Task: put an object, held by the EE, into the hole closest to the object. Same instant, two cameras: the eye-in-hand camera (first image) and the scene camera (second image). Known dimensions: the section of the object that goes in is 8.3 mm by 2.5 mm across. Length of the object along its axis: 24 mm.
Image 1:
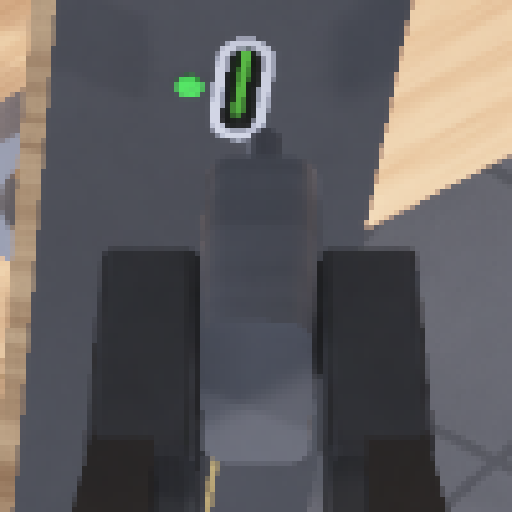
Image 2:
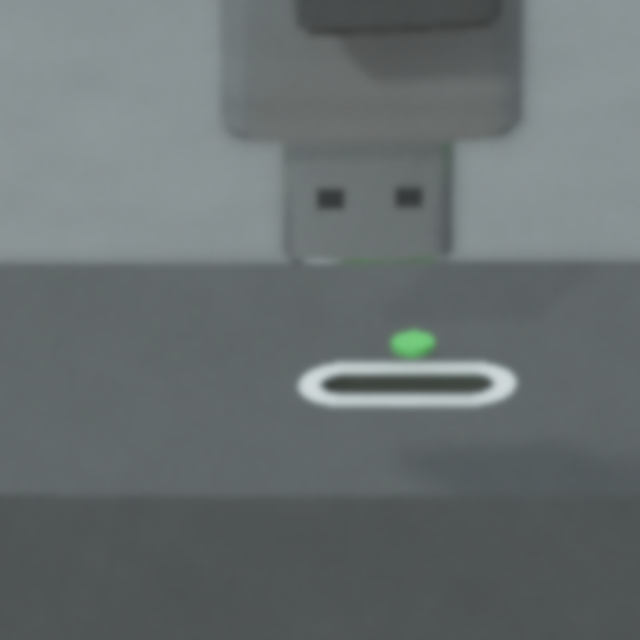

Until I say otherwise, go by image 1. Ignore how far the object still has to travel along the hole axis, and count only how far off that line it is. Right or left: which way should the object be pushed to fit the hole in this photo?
It should be pushed to the left.
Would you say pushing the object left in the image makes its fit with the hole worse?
No
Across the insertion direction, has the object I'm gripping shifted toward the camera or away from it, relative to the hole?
It has shifted away from the camera.
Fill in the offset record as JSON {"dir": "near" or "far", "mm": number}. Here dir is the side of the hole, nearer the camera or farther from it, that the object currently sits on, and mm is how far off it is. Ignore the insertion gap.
{"dir": "far", "mm": 1.7}
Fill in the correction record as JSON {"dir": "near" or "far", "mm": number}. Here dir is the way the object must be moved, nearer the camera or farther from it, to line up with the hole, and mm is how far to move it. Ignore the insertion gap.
{"dir": "near", "mm": 1.7}
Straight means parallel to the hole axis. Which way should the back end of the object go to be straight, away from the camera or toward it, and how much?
Away from the camera, 2 degrees.
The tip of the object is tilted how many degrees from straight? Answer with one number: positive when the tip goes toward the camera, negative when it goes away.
-2°
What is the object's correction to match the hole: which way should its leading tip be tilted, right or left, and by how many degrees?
Left, 2 degrees
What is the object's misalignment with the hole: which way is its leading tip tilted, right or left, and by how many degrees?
Right, 2 degrees
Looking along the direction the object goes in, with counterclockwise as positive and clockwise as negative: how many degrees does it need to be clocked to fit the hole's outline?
-7°
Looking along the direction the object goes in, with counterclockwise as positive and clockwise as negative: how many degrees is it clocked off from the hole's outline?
7°
